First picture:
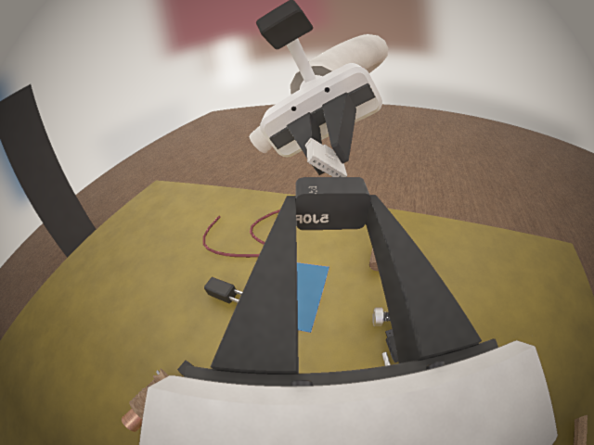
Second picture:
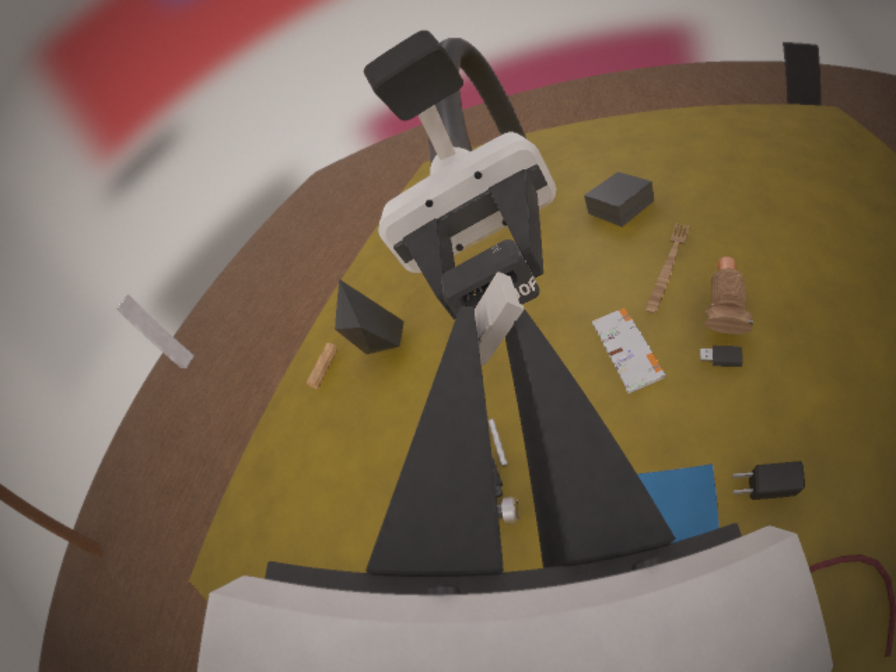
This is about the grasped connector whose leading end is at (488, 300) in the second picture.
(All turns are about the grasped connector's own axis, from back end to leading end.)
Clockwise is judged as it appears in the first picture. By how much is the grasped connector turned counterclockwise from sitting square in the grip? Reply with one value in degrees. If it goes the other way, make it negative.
+24.2

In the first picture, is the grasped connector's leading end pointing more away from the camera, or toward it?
toward

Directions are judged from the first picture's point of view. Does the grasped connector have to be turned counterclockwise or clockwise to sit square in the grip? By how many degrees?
clockwise, 24.2°
